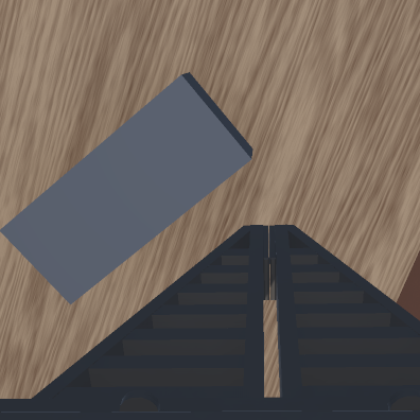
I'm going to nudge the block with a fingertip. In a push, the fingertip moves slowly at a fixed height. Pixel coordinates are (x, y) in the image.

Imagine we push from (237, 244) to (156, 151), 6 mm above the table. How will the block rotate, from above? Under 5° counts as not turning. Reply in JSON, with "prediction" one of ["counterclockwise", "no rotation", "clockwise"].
{"prediction": "counterclockwise"}
